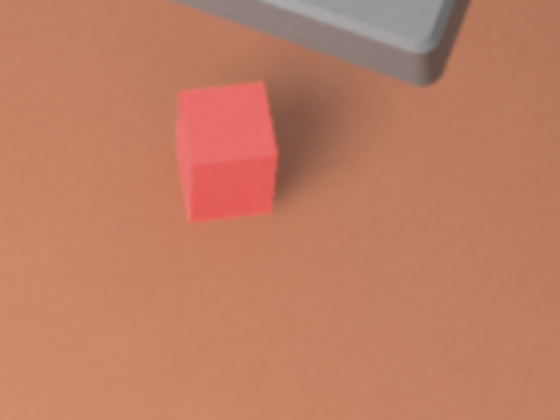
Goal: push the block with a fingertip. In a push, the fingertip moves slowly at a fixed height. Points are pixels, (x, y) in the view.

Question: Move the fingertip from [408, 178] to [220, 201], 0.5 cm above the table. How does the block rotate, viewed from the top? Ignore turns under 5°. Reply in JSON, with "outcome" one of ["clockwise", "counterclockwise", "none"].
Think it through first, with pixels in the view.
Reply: In the view, it goes mostly left.
The center of mass is at [225, 153]. Projected to the push's height, it's at [224, 171].
The push's line passes below the center of mass.
Pushing left, below the center of mass, turns it clockwise.
Answer: {"outcome": "clockwise"}
